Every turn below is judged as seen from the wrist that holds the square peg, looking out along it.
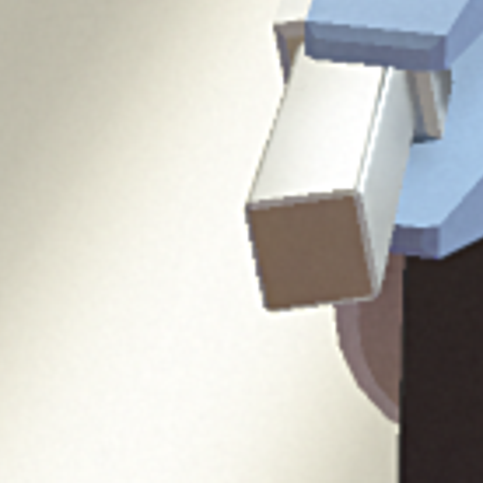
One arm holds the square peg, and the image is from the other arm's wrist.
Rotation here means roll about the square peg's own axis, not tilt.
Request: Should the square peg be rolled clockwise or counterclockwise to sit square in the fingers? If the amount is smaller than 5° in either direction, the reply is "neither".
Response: Counterclockwise
